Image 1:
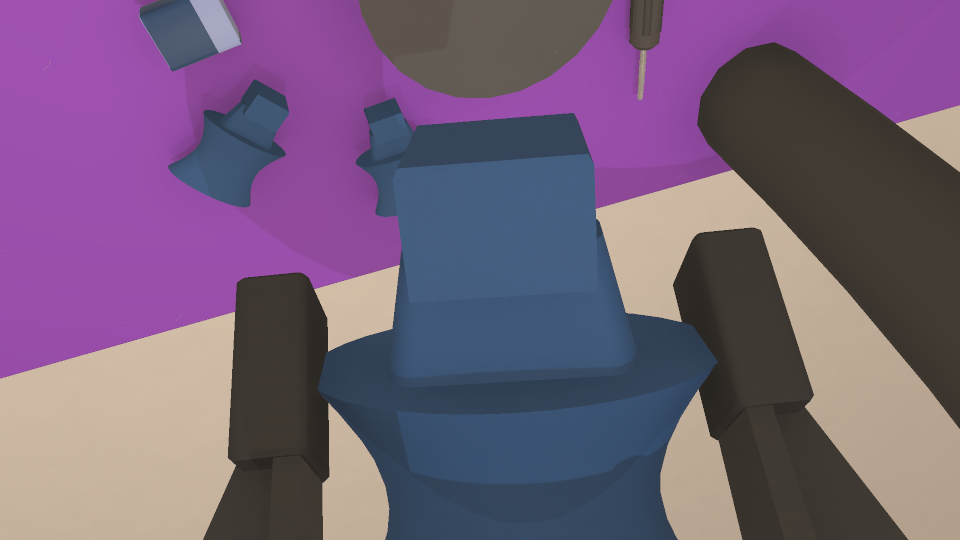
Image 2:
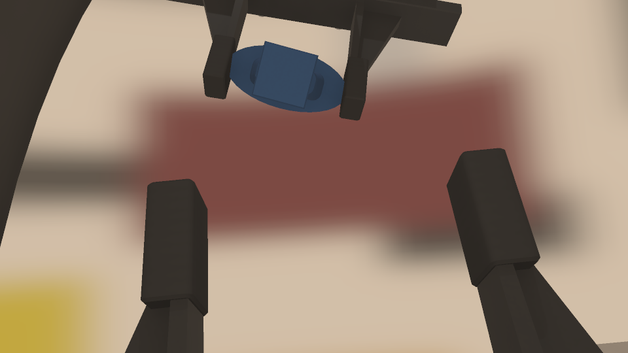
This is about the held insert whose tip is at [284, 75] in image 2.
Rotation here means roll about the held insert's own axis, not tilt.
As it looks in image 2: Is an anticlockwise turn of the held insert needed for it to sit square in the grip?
yes
